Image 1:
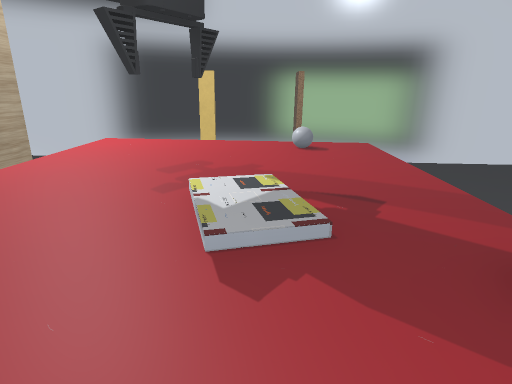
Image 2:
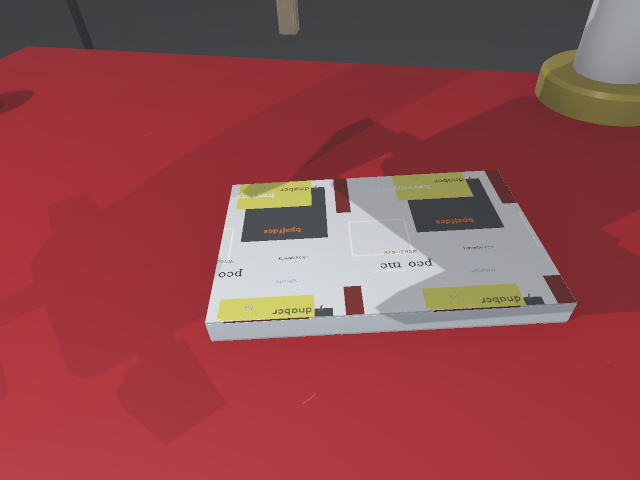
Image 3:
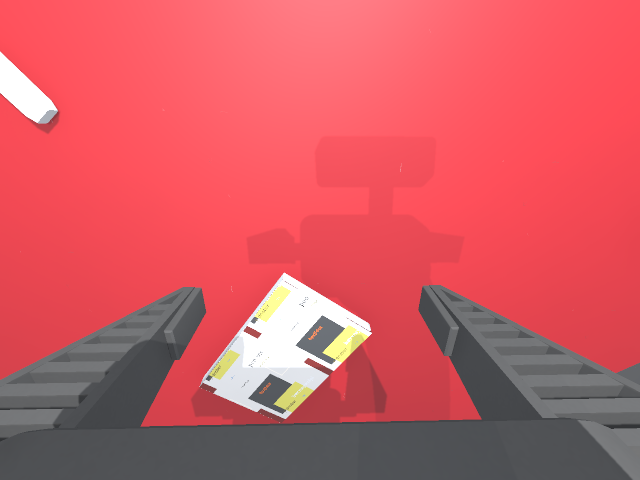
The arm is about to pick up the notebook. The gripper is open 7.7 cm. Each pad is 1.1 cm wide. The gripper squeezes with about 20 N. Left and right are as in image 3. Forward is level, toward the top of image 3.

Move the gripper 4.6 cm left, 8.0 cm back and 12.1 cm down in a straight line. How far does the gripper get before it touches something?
About 13.3 cm
